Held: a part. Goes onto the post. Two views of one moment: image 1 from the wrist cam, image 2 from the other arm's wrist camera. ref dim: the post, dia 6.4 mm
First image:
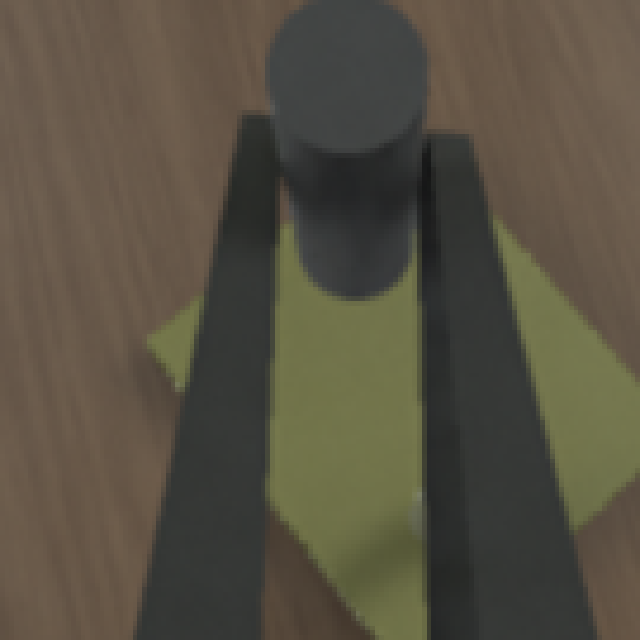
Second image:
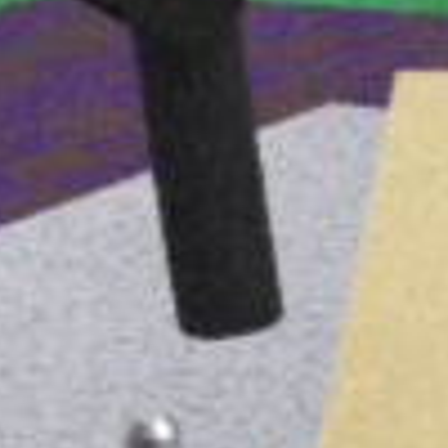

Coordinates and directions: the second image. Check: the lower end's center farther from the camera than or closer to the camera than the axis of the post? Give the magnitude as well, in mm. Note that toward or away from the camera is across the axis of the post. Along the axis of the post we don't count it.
Farther, 22 mm
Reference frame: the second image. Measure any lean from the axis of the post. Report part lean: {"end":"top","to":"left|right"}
{"end":"top","to":"left"}
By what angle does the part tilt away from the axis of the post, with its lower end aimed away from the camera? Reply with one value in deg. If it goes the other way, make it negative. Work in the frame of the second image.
-1
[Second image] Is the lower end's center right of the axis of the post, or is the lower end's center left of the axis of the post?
Right
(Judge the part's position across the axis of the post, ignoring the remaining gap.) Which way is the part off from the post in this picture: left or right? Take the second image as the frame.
right
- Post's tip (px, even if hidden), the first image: [481, 445]
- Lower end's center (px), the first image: [355, 240]
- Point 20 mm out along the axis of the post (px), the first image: [501, 414]
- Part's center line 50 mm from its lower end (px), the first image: [350, 124]
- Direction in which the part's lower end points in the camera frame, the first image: [0.01, 0.39, 0.92]
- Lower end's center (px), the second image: [231, 321]
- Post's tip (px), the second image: [148, 415]
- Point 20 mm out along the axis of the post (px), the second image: [127, 233]
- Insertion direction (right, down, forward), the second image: [0.04, 0.98, 0.19]
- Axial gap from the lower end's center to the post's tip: 2 mm
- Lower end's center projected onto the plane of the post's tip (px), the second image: [233, 337]
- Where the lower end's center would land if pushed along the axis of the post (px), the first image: [354, 245]
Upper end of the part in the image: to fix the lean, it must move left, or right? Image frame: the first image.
right
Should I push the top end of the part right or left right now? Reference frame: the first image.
Right
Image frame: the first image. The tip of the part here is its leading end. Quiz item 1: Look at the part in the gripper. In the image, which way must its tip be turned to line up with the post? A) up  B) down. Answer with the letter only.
B
